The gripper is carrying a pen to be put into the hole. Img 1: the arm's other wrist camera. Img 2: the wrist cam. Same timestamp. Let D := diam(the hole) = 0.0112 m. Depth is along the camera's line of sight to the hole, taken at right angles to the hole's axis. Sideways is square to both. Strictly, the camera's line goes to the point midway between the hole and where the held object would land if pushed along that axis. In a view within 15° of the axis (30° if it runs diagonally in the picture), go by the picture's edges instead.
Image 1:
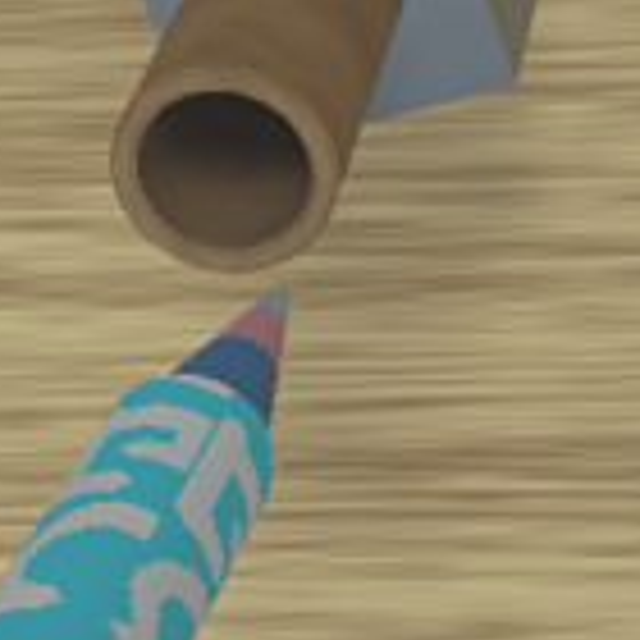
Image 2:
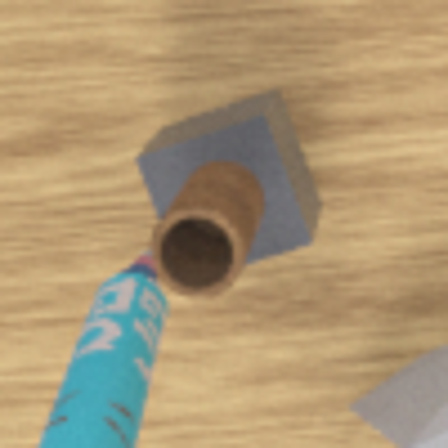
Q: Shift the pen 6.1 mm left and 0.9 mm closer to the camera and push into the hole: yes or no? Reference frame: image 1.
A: No. Tilt the pen's rear end 5° right, pivoting on its leading end. Then make that move, and guide it straight in.
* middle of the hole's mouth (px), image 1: (222, 174)
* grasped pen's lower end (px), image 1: (282, 292)
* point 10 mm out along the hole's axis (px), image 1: (190, 249)
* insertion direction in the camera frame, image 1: [0.09, -0.41, 0.91]
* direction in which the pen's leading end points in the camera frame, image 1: [0.16, -0.35, 0.92]
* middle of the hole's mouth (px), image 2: (196, 253)
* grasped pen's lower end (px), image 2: (148, 251)
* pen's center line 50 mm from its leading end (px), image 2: (98, 410)
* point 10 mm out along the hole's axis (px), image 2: (185, 274)
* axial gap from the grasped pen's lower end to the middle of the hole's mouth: 9.3 mm
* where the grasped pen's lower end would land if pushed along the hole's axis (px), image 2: (160, 234)
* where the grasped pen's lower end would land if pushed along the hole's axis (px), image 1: (308, 220)
